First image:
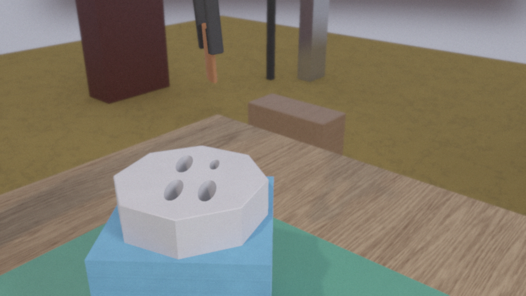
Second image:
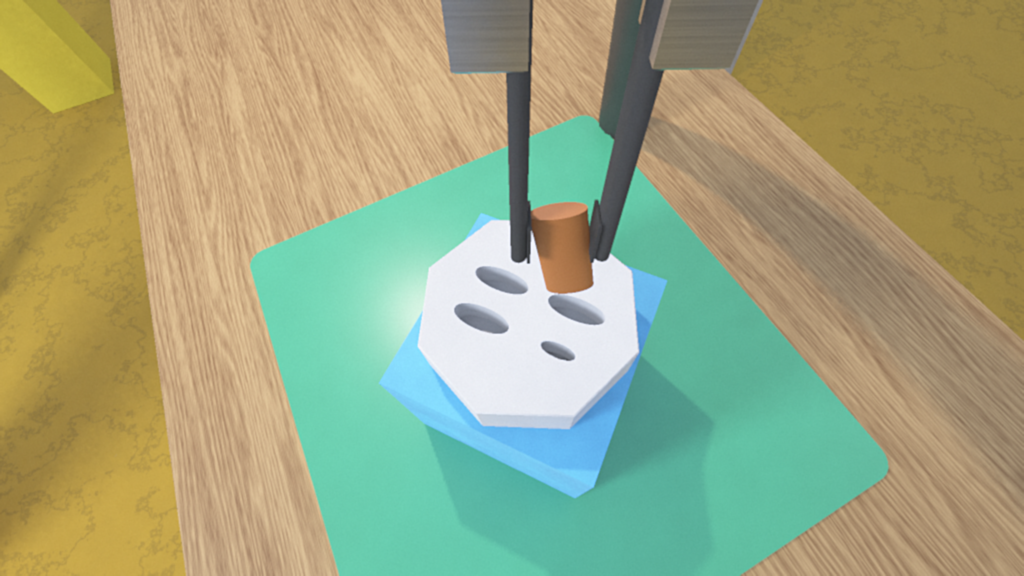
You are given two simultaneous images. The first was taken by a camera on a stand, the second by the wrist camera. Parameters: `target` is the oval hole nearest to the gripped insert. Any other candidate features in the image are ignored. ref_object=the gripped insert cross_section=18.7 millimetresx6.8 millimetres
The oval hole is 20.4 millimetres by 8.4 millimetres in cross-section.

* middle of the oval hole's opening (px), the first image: x=214, y=164
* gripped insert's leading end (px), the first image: x=211, y=78
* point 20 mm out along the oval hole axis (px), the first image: x=213, y=143
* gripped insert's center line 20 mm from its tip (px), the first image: x=209, y=55
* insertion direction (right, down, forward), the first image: [-0.01, 0.91, 0.42]
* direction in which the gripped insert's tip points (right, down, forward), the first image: [0.02, 0.82, 0.57]
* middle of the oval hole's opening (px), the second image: x=558, y=350
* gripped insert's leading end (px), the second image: x=569, y=286
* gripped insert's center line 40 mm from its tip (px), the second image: x=558, y=219
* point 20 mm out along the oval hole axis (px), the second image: x=559, y=337
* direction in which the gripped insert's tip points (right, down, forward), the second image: [0.19, 0.53, 0.83]
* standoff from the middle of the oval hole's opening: 78.7 mm
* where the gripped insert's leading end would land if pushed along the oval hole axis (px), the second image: x=560, y=352
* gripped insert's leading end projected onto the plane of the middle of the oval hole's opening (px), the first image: x=215, y=163
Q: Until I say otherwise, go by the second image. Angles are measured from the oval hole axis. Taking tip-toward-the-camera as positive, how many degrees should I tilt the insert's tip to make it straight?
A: -4 degrees
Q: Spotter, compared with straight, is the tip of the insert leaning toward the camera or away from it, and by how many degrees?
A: Toward the camera, 4°
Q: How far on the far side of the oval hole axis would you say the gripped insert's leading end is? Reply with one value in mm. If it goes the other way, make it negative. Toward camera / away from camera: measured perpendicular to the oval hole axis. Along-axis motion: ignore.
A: -0.8
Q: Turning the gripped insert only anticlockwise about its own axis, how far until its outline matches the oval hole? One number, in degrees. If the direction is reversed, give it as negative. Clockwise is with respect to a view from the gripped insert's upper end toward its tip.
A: -26
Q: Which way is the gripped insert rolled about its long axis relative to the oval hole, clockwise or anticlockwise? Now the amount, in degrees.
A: anticlockwise, 26°
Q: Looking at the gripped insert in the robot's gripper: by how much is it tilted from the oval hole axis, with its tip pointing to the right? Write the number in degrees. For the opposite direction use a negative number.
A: 9
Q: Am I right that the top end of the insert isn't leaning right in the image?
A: Yes
